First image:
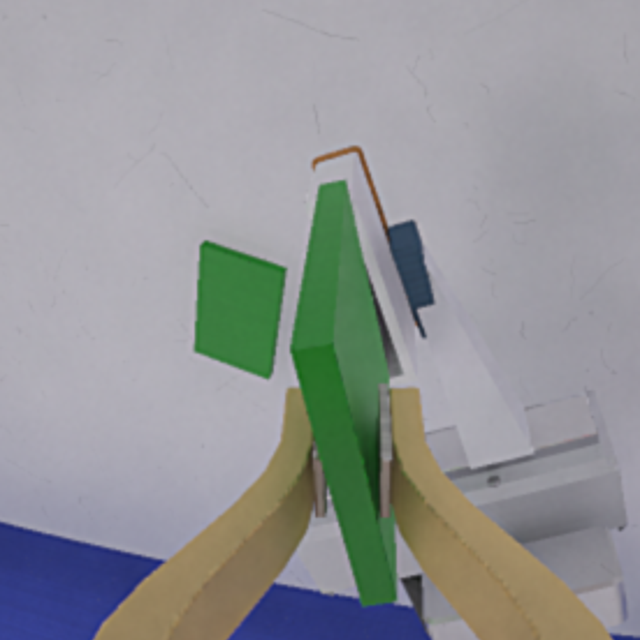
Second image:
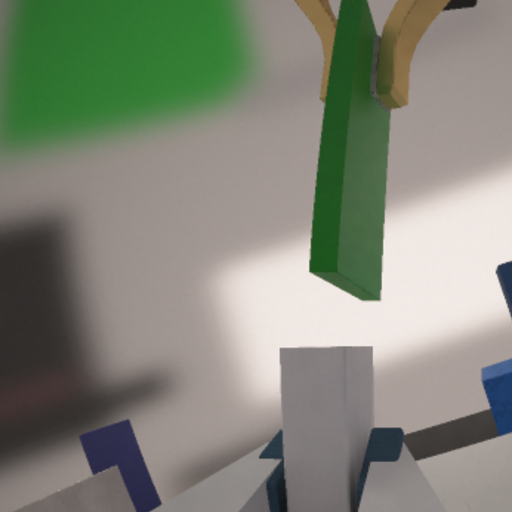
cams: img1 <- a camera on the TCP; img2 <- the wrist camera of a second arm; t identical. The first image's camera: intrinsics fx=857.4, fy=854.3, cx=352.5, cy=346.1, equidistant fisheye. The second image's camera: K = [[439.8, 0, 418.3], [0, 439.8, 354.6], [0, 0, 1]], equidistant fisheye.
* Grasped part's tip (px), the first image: [355, 283]
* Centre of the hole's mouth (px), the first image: [363, 296]
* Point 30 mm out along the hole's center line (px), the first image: [359, 348]
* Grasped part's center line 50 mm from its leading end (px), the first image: [352, 380]
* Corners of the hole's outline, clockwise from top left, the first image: [318, 210], [343, 202], [404, 374], [381, 380]
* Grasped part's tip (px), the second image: [352, 289]
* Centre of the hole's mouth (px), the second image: [337, 346]
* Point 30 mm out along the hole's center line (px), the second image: [338, 234]
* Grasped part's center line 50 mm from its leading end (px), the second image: [362, 134]
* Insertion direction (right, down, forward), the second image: [0.01, 1.00, 0.02]
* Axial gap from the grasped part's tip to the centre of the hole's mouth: 16 mm
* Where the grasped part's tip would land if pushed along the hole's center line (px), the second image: [352, 346]
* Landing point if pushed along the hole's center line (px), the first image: [358, 258]
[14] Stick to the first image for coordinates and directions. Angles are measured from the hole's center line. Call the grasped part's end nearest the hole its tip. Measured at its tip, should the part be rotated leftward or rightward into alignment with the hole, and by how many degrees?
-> Rightward, 2°
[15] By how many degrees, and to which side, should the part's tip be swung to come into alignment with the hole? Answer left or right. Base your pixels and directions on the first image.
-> 2 degrees, right
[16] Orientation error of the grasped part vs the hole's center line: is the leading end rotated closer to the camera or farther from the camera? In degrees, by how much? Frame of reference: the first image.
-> Farther, 2°
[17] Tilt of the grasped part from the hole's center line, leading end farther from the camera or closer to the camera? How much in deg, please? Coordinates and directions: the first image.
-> Farther, 2°
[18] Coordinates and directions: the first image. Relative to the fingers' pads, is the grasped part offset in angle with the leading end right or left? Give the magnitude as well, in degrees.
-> Right, 1°
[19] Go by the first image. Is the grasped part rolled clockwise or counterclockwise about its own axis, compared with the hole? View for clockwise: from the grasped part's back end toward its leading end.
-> Clockwise
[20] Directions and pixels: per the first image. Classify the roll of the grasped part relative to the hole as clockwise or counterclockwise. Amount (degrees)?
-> Clockwise, 6°
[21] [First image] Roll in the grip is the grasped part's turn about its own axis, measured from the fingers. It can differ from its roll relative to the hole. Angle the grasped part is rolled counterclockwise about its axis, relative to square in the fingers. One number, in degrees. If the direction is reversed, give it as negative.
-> 12
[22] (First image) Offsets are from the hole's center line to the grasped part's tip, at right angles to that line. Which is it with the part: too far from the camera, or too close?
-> Too close to the camera, 11 mm.
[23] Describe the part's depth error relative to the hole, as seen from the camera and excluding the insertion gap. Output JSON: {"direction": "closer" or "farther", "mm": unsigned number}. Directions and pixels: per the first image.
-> {"direction": "closer", "mm": 11}
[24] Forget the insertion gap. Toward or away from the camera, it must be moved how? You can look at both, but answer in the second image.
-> Toward the camera
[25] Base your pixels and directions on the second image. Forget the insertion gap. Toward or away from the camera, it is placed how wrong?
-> Too far away from the camera
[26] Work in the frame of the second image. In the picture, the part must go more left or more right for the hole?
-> More left
